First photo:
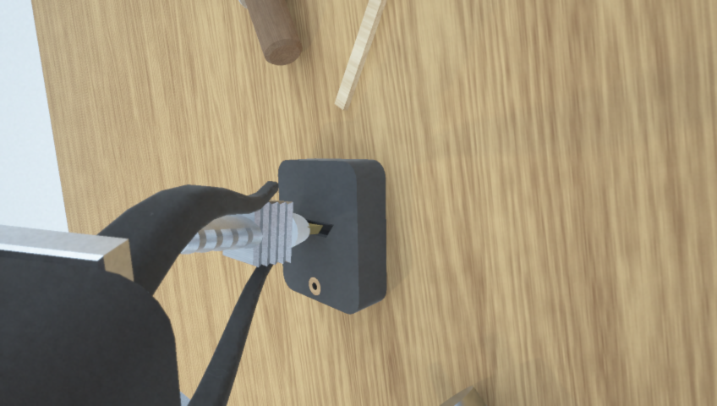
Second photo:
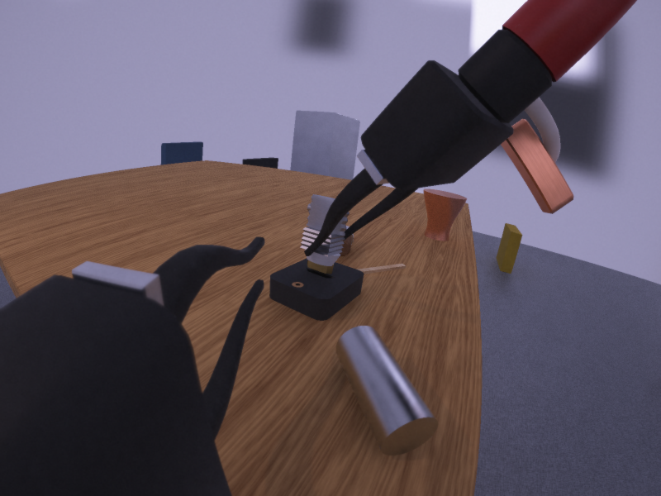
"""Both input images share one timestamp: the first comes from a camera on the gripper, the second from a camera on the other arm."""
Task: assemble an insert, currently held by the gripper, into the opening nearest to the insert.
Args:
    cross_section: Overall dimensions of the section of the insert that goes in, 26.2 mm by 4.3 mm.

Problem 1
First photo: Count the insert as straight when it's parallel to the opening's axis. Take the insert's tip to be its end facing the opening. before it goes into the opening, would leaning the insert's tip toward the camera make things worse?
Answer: no

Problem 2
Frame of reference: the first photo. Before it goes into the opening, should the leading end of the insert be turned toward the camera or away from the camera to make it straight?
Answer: toward

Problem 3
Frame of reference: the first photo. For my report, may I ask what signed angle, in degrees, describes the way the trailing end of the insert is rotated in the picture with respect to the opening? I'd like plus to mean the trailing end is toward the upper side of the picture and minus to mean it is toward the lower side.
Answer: +7°

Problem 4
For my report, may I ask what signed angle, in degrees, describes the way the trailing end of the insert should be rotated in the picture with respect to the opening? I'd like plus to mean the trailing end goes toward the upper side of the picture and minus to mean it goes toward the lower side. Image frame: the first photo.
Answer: -7°

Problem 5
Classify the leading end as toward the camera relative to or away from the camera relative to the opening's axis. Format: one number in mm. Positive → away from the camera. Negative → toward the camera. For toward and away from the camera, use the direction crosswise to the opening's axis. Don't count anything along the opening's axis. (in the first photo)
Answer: 1.4

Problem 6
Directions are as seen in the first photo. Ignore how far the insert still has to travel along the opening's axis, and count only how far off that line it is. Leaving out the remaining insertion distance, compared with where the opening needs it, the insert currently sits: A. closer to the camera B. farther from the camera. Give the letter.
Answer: B

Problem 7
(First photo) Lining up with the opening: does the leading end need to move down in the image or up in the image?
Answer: Down

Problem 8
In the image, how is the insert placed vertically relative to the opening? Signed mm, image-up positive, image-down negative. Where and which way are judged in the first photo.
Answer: +0.7 mm

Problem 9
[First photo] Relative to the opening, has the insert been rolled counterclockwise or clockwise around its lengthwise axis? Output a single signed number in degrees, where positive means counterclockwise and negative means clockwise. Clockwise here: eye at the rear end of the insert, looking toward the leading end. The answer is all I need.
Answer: 2
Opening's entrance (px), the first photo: (312, 227)
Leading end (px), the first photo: (306, 227)
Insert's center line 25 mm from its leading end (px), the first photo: (261, 229)
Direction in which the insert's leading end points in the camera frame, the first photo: [0.69, 0.00, 0.72]
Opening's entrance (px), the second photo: (318, 273)
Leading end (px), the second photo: (317, 270)
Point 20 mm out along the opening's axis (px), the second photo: (321, 252)
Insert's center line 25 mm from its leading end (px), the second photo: (322, 242)
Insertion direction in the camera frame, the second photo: [-0.11, 0.93, 0.34]
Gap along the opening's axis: 2.6 mm
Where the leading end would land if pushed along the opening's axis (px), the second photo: (317, 272)
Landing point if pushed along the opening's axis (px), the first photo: (310, 226)
